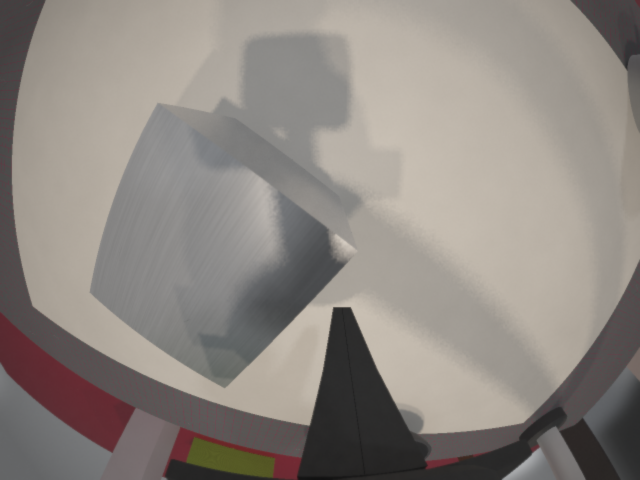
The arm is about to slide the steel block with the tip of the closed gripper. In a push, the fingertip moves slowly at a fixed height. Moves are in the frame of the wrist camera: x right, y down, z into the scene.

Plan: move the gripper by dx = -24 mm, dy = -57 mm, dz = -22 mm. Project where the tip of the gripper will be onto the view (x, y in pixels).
(276, 175)

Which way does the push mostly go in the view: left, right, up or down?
up

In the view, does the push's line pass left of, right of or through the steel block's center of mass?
Right of it

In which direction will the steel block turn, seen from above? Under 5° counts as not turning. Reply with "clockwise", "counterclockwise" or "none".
counterclockwise

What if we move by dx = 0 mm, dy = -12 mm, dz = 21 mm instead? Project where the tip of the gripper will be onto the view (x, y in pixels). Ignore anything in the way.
(337, 284)

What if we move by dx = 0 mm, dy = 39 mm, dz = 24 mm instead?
(336, 372)

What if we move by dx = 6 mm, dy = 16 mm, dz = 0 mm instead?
(353, 351)

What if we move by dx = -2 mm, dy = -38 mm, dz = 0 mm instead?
(337, 231)
